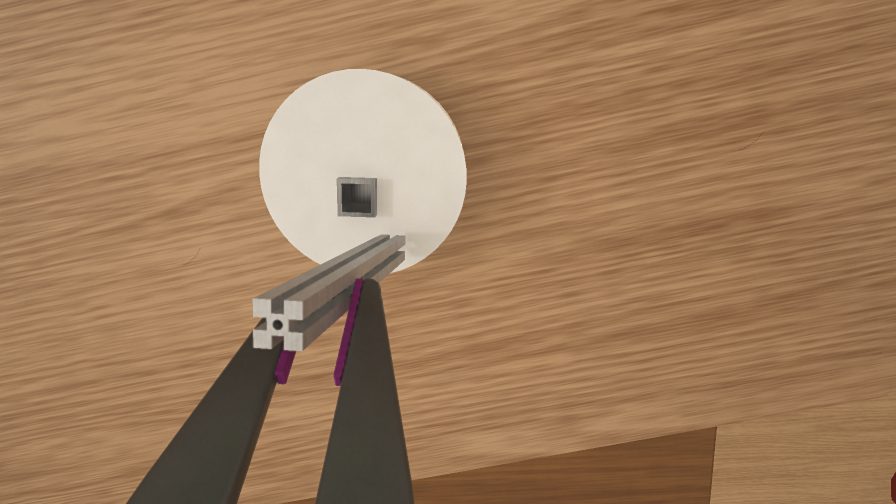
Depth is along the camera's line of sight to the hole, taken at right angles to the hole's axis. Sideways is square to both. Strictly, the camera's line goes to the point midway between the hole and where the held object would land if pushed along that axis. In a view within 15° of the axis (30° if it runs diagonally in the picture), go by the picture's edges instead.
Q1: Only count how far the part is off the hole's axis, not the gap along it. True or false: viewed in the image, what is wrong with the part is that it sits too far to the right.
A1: True
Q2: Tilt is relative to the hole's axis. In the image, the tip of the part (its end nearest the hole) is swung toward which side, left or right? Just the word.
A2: right
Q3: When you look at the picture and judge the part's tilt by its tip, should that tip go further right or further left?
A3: The tip should go further left.
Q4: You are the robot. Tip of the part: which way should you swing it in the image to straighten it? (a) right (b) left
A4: b
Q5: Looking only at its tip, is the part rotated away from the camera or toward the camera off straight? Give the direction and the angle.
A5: Away from the camera, 4°
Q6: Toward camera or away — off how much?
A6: 8.7 mm away from the camera.
